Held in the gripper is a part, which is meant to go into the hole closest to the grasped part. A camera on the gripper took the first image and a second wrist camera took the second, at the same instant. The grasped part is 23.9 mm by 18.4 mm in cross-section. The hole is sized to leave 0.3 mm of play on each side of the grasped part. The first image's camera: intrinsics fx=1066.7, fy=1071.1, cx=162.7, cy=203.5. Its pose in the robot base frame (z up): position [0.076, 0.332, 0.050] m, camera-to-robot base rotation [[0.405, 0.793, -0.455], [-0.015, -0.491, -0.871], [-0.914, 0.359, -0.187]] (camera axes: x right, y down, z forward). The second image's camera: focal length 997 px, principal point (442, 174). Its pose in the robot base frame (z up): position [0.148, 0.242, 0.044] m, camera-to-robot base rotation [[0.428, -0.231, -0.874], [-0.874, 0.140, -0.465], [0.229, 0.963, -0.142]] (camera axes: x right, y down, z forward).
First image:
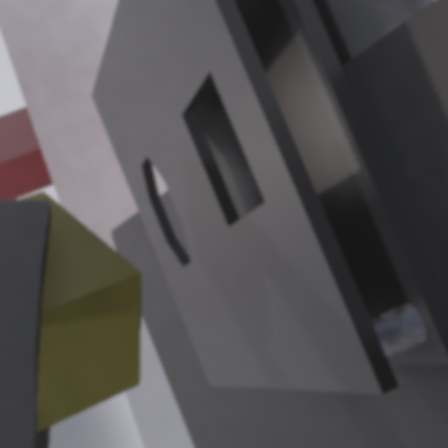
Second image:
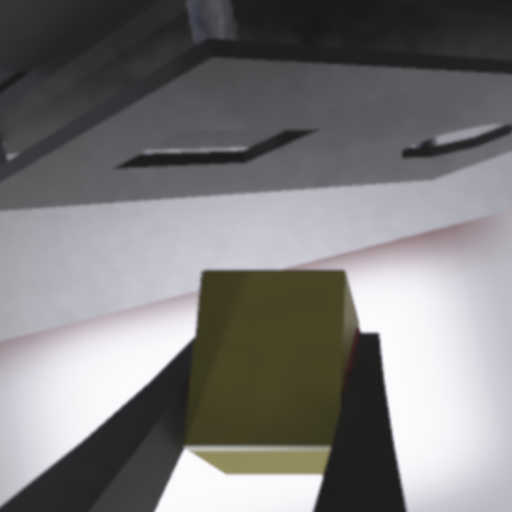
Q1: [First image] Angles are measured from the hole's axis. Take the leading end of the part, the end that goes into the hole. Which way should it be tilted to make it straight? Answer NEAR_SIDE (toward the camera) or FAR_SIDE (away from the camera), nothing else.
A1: NEAR_SIDE
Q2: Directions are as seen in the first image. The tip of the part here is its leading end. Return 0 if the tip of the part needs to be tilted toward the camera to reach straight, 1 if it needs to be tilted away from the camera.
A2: 0
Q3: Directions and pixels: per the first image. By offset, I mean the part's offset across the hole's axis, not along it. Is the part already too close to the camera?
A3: Yes
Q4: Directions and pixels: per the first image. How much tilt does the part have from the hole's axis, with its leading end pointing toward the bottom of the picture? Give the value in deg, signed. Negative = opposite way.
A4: +1
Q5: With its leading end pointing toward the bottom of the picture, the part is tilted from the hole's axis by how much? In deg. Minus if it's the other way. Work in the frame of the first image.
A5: +1
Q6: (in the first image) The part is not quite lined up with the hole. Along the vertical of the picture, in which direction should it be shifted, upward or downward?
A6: Upward
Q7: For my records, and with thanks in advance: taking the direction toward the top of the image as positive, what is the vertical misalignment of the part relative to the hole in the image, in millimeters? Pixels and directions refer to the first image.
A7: -10.4 mm
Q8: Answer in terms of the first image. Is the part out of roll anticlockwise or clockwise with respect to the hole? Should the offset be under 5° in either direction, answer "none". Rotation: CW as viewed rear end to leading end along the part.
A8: Clockwise
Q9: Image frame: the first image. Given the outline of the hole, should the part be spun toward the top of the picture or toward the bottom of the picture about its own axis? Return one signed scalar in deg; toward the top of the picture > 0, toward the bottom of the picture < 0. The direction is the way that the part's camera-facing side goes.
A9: +44
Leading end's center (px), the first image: (92, 284)
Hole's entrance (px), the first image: (219, 154)
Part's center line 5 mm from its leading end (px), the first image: (61, 297)
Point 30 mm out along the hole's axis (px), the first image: (24, 230)
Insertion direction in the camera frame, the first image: [0.91, -0.36, 0.19]
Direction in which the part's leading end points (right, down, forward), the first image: [0.81, -0.29, 0.51]
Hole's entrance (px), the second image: (218, 148)
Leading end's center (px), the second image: (287, 296)
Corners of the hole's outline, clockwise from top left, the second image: (111, 168), (184, 130), (320, 129), (245, 163)
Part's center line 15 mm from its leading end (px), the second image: (280, 405)
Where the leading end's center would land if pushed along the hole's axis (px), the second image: (251, 127)
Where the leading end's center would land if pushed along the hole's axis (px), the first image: (250, 220)
